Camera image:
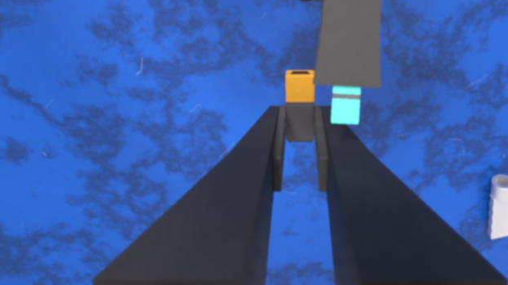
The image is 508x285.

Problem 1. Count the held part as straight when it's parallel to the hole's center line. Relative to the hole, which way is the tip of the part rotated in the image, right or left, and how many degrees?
Left, 2.4 degrees
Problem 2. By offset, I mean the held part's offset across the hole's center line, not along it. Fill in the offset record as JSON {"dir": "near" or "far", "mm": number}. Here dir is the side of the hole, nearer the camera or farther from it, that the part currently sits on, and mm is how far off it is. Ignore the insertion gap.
{"dir": "near", "mm": 41}
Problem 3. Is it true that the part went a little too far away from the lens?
No
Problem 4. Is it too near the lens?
Yes
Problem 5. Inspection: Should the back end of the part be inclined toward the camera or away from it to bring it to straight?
The back end should be inclined 17.0° toward the camera.
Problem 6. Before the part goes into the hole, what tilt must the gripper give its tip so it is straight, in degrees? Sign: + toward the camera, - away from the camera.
-17.0°
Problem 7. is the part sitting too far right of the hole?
yes
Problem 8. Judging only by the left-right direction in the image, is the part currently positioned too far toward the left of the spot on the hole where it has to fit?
No
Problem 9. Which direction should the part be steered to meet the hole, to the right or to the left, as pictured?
It should be steered to the left.
